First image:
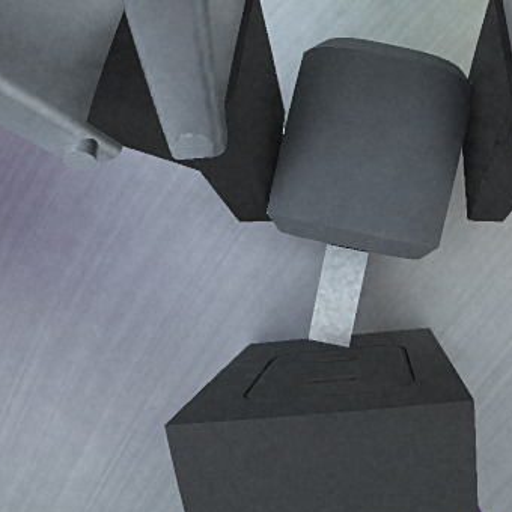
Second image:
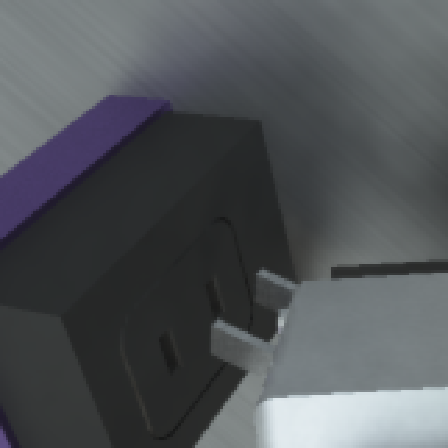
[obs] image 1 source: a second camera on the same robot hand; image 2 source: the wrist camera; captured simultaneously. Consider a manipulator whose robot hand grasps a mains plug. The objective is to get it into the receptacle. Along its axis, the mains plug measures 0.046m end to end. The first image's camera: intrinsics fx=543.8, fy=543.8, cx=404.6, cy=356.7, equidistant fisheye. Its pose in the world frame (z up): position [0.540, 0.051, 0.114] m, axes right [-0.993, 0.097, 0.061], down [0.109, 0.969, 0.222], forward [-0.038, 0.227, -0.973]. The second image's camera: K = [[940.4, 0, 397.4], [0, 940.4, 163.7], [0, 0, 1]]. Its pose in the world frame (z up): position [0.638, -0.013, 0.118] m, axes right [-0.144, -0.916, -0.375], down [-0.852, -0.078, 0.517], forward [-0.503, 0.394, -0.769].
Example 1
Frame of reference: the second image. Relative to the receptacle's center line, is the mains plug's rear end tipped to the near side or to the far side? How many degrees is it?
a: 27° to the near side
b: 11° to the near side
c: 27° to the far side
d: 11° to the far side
d

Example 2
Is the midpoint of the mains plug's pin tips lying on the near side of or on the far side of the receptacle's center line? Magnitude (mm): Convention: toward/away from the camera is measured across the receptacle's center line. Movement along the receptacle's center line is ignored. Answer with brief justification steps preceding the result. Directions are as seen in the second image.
The second image: leading end at [234, 309], receptacle at [194, 325]
The first image: leading end at [331, 335], receptacle at [333, 368]
Let g be the gap along the axis, d the offset away from the second image's camera, and s the offset downward in the second image
s ≈ -3.5 mm
In the second image it looks 5.6 mm out along the axis: 0.84 g + 0.54 d + 0.01 s = 5.6
In the first image it looks 0.3 mm across the axis (right is positive): 0.78 d + 0.63 s = 0.3
Solving: g = 4.6 mm, d = 3.2 mm
=> 3.2 mm to the far side
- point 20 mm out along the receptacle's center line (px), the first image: [320, 241]
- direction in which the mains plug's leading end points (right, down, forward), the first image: [-0.22, 0.94, 0.24]
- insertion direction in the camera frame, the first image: [0.08, 0.97, 0.23]
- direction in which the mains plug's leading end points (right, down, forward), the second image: [-0.90, -0.36, 0.25]
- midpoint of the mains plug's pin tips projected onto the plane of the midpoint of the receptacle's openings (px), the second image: [210, 304]
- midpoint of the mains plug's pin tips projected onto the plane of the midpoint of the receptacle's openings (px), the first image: [334, 361]

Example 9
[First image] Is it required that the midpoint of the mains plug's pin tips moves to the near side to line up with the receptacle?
yes
